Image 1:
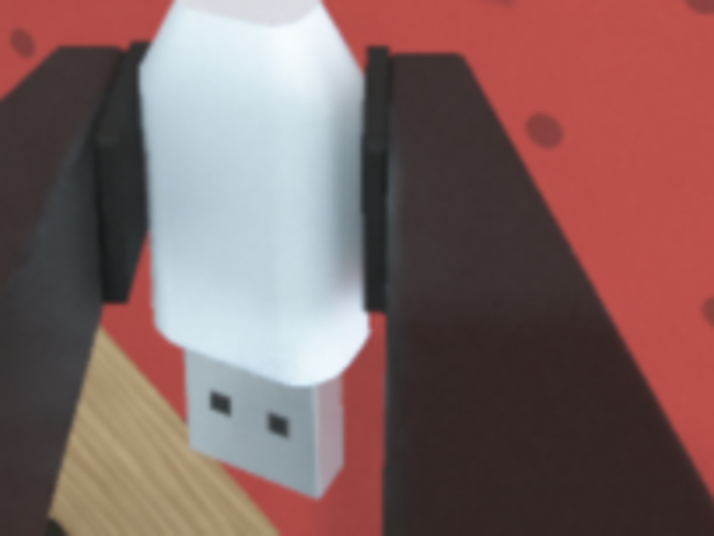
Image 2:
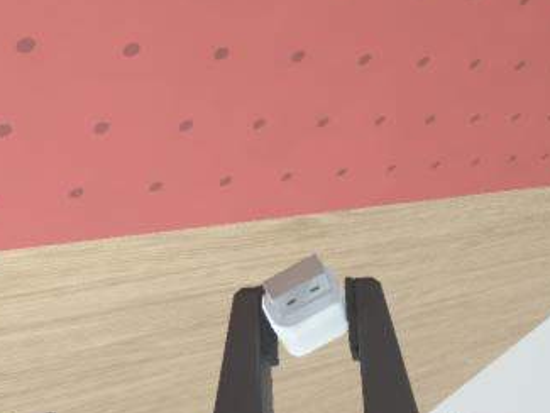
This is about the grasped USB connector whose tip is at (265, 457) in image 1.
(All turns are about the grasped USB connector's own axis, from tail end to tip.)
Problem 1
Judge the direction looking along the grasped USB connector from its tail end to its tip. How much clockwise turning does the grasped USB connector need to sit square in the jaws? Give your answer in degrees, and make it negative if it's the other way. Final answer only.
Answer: -25

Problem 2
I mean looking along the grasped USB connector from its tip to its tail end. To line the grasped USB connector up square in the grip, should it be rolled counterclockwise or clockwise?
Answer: Clockwise

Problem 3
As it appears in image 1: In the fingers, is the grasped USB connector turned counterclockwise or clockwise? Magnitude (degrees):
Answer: 25° clockwise

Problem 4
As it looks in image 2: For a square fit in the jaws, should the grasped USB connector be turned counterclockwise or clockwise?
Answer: Clockwise
